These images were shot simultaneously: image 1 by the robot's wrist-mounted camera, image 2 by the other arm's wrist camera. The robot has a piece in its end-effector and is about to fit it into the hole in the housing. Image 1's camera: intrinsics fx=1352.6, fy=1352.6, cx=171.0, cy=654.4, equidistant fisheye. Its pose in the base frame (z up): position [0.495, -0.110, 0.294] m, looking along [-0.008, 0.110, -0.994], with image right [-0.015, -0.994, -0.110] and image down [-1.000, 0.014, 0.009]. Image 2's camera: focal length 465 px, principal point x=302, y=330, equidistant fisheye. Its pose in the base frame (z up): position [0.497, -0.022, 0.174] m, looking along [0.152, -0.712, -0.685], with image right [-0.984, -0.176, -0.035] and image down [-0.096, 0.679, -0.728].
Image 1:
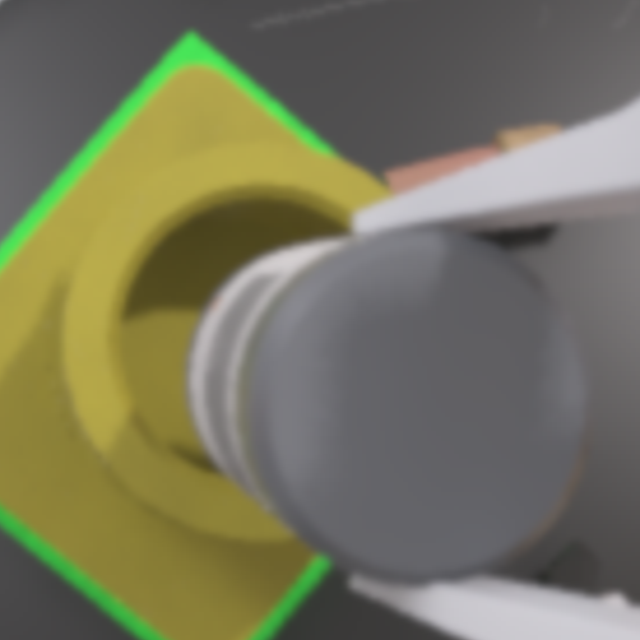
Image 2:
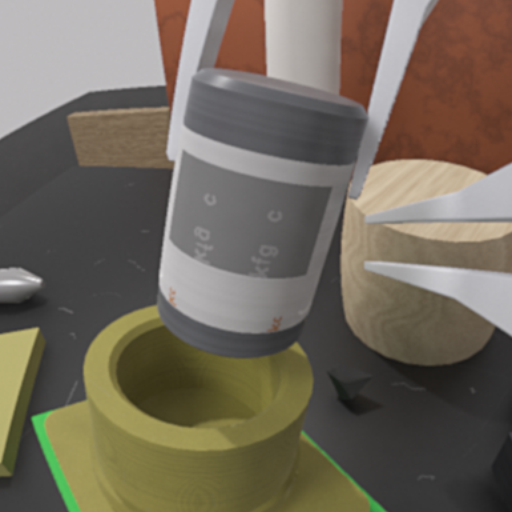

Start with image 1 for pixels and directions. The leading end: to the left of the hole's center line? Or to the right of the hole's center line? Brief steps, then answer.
Leading end at x=313, y=377, hole at x=267, y=340
Gap along the axis ≈ 14.4 mm
Pushed straight in, it lands at x=295, y=379
Its miss has a component of 28.1 px right
Scale that way ≈ 6.11 px/mm
Offset = 28.1 / 6.11 = 4.6 mm
=> Right
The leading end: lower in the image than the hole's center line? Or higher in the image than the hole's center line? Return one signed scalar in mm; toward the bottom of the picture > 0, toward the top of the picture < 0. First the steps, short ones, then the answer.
Leading end at x=313, y=377, hole at x=267, y=340
Gap along the axis ≈ 14.4 mm
Pushed straight in, it lands at x=295, y=379
Its miss has a component of 38.4 px toward the bottom of the picture
Scale that way ≈ 6.17 px/mm
Offset = 38.4 / 6.17 = 6.2 mm
=> +6.2
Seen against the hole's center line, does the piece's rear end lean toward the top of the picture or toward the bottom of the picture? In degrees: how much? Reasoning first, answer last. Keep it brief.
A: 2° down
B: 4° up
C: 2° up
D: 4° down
Leading end at x=313, y=377
50 mm back along its center line: x=404, y=404
If it were straight, that would be at x=404, y=372
The difference has a component of 31.6 px toward the bottom of the picture
At about 8.65 px/mm, that's 31.6 / 8.65 = 3.7 mm
Its rear end leans asin(3.7 / 50) = 4° that way, so its leading end points toward the top of the picture
=> D
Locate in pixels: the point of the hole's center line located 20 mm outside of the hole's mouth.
x=291, y=334
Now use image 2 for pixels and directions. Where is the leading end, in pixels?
x=229, y=316
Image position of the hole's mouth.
x=199, y=362
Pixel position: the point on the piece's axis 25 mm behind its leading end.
x=248, y=231
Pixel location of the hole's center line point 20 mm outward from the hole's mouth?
x=203, y=300
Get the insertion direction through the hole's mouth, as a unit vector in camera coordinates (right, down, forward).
[-0.18, 0.82, 0.54]
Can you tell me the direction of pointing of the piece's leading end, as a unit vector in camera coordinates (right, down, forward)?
[-0.25, 0.81, 0.54]
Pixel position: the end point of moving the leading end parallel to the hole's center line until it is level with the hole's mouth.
x=225, y=358
